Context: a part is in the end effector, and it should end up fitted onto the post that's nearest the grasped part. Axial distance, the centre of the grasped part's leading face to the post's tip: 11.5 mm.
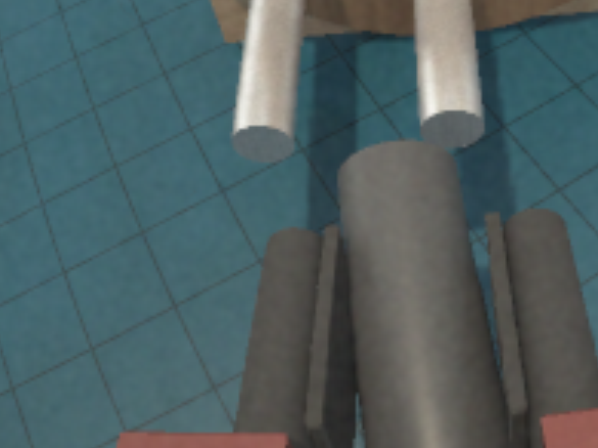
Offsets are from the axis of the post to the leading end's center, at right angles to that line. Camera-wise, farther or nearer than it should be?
Nearer
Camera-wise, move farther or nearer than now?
Farther
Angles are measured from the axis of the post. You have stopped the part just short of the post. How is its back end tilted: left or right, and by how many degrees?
Right, 4.8°
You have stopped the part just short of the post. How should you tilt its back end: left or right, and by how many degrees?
Left, 4.8°
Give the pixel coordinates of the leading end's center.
[397, 173]
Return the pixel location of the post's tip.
[452, 129]
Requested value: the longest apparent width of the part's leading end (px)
119 px
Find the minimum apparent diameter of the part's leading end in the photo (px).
64 px
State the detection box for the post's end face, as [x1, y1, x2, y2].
[420, 110, 484, 148]
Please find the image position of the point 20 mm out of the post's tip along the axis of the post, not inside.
[461, 230]
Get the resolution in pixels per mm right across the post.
5.8
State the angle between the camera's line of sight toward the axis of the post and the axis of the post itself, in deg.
53.9 degrees
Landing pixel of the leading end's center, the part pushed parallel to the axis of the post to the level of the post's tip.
[395, 116]
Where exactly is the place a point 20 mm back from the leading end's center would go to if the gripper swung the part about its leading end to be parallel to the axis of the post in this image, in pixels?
[401, 286]
